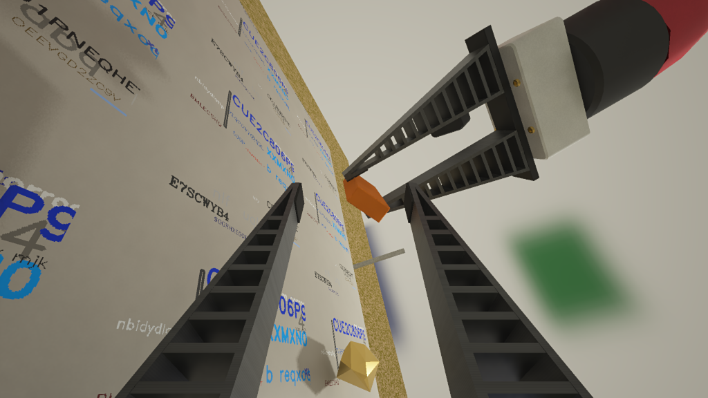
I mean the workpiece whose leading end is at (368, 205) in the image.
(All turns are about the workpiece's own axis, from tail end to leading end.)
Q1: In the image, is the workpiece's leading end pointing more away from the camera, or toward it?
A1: toward

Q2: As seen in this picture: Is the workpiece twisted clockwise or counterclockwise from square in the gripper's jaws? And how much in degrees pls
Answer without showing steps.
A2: counterclockwise, 25 degrees

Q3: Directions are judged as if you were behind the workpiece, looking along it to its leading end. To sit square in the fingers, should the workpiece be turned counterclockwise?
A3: yes
